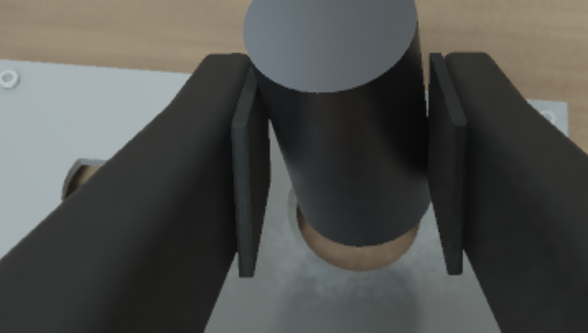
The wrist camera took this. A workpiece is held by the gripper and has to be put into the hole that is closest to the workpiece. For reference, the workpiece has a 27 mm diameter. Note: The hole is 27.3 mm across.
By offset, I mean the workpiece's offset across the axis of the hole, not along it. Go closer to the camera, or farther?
Farther.
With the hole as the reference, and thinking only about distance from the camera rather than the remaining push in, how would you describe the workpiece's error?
Closer to the camera than the target
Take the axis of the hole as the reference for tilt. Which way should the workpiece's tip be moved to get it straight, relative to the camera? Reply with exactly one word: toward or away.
away
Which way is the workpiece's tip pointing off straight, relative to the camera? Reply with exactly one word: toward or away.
toward
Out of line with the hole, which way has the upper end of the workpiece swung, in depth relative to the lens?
Away from the lens
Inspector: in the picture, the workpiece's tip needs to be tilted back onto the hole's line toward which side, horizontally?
Left
